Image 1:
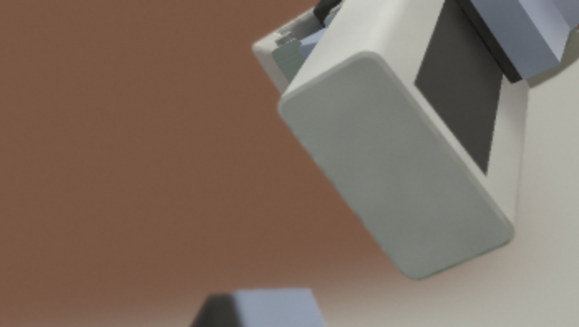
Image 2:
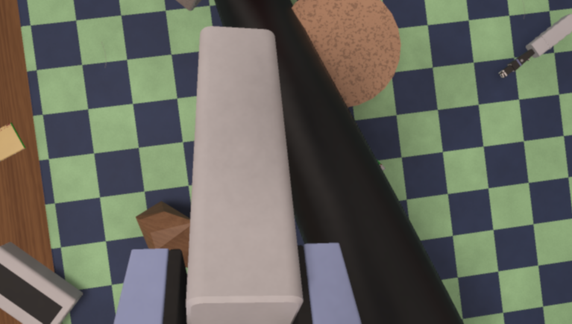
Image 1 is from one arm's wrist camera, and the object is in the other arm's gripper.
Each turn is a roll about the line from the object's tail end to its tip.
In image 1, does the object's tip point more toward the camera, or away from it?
toward
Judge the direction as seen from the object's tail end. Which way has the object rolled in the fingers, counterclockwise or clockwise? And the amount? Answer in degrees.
clockwise, 4.4°
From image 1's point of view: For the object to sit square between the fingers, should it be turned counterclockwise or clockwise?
clockwise
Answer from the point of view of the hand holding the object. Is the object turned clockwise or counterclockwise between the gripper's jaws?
clockwise
